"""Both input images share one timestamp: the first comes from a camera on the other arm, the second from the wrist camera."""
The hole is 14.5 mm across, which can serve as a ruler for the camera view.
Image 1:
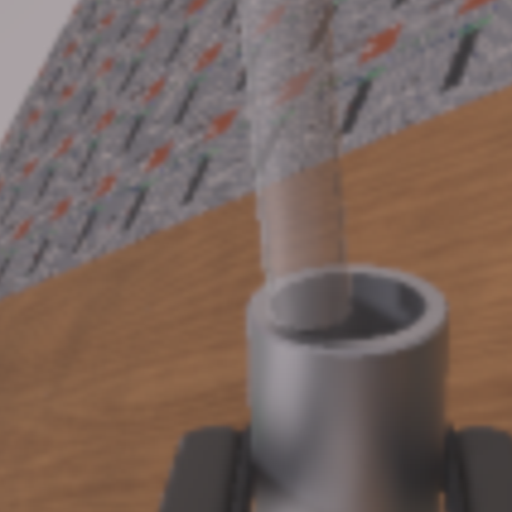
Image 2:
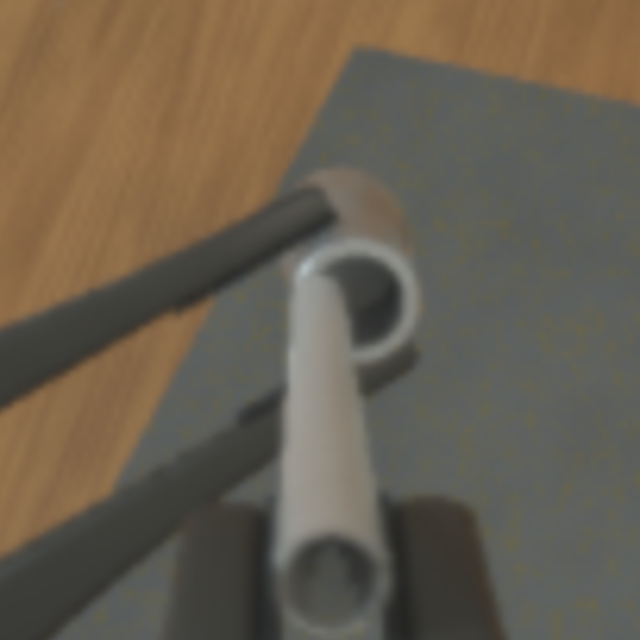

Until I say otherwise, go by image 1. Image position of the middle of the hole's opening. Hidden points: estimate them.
(348, 304)

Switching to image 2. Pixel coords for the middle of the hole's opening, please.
(357, 302)

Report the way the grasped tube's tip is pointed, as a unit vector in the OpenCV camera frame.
[0.02, -0.16, 0.99]

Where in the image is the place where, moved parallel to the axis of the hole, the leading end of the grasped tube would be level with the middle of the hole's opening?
(318, 297)

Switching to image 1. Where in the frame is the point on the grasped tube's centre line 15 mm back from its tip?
(297, 153)

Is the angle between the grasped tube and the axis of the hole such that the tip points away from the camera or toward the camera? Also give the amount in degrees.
1° toward

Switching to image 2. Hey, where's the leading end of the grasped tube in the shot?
(318, 299)

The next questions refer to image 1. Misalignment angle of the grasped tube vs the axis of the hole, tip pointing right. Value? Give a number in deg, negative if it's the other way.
4

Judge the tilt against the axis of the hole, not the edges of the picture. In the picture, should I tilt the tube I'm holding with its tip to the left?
Yes

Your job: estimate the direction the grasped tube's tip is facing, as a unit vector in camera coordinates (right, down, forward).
[0.06, 0.90, 0.43]

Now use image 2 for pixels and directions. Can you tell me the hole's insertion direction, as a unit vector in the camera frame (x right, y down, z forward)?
[0.00, -0.22, 0.97]

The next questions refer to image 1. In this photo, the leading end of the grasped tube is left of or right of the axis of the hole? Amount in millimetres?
3.5 mm left

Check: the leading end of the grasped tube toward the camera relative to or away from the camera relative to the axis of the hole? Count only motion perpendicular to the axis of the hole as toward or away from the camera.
toward

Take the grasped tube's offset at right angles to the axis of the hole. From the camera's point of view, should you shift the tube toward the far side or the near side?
The far side

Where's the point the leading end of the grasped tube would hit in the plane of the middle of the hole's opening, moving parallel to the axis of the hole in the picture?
(310, 327)

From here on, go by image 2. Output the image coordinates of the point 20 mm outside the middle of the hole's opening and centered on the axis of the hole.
(363, 329)

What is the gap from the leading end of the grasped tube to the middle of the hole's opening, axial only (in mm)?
1.6

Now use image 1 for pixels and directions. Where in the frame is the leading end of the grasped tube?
(310, 311)

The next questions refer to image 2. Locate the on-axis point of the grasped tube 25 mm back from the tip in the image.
(319, 322)

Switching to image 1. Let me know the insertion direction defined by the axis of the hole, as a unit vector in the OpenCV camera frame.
[0.00, 0.89, 0.45]

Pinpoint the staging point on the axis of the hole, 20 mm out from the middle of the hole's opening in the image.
(349, 100)
